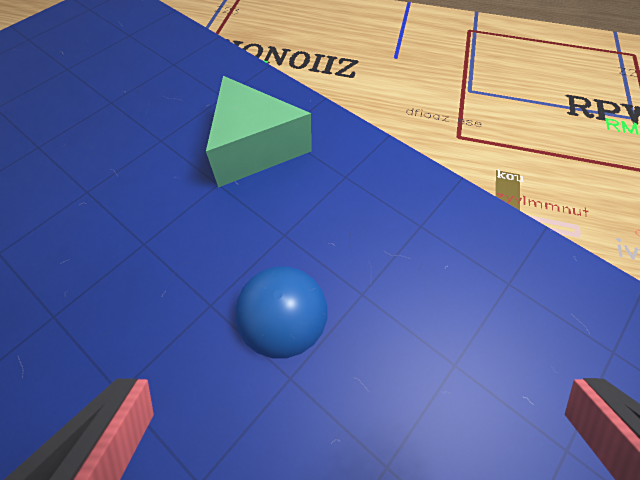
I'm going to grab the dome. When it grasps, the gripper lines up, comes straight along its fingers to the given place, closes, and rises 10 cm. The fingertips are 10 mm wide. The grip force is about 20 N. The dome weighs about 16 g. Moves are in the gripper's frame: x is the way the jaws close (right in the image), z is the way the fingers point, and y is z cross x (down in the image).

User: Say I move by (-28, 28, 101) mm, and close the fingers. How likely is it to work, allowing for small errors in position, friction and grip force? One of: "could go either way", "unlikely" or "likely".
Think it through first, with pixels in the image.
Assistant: Open fingertips: (184, 297) and (379, 297)
Their height above the table: 11 mm
Way in: clear.
The fingers overlap it by 18 mm from their tips.
Width at the pads: 43 mm
Once gripped, the pads press on it about 20° from head-on.
Weight: about 16 g
Center of mass: (280, 306)
The pads can hold that.
Answer: likely

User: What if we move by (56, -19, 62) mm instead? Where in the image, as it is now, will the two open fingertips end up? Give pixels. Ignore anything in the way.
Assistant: (366, 234) and (631, 235)

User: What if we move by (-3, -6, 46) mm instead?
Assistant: (193, 284) and (482, 284)

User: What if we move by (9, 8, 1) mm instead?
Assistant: (193, 422) and (595, 422)
